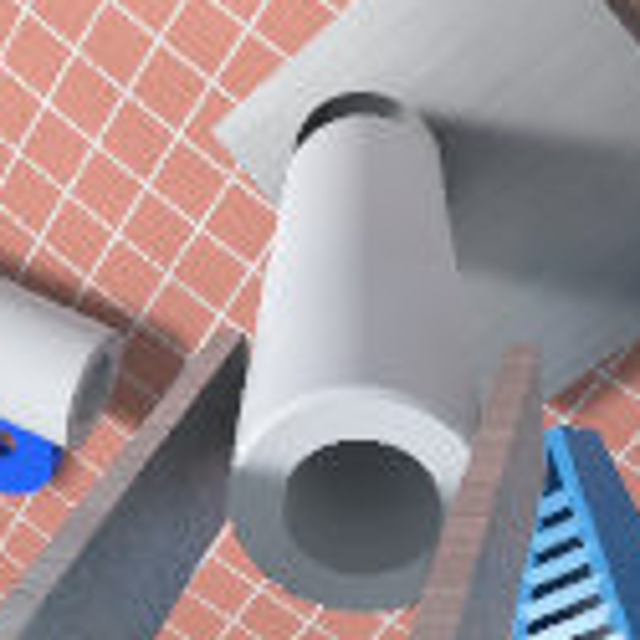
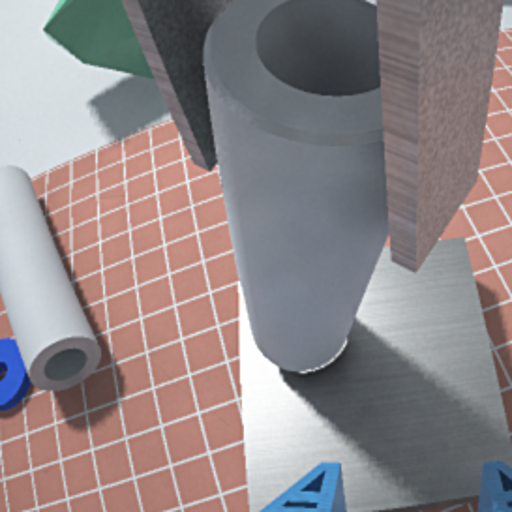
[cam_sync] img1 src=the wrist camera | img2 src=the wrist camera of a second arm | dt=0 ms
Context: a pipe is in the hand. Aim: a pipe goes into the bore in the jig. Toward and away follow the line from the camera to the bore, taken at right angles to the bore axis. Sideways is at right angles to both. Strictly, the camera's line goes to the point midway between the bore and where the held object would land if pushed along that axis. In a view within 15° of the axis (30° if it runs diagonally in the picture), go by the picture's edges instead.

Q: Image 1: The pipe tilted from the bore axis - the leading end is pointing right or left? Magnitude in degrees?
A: Left, 14.3 degrees
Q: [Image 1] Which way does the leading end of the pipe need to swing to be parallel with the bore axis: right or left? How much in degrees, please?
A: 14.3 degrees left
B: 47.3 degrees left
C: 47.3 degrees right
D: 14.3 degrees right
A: D
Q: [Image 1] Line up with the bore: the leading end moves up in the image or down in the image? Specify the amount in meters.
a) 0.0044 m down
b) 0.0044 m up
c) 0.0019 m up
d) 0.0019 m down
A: c
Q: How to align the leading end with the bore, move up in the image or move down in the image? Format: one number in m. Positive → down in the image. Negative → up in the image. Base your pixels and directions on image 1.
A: -0.0019
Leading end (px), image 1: (364, 192)
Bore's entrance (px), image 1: (366, 167)
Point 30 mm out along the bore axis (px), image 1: (320, 222)
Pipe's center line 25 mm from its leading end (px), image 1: (363, 241)
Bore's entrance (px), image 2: (303, 327)
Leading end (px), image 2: (299, 322)
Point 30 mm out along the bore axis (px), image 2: (282, 277)
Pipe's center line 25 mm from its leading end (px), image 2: (301, 292)
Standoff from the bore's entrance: 0.0089 m
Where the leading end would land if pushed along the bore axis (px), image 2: (304, 334)
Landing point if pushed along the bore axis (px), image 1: (376, 177)
